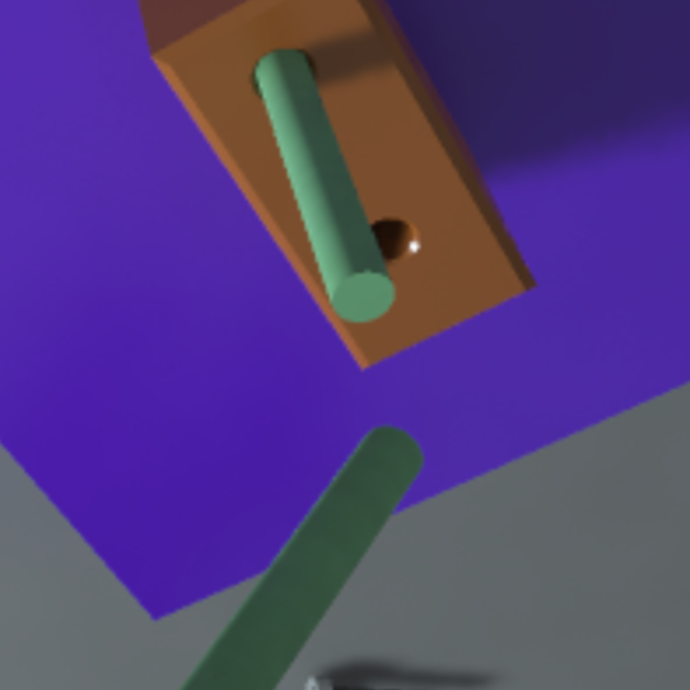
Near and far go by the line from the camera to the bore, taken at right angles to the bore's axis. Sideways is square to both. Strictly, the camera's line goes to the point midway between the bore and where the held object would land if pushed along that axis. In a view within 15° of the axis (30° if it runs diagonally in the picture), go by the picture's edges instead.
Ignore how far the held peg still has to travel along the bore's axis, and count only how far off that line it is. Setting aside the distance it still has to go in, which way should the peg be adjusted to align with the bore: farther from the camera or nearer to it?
Farther
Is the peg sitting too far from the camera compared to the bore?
No
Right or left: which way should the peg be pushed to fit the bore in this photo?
It should be pushed to the right.
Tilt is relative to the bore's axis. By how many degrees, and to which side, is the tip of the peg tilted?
28° to the right
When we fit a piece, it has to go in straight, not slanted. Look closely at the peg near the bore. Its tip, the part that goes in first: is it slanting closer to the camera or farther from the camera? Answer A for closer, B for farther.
B
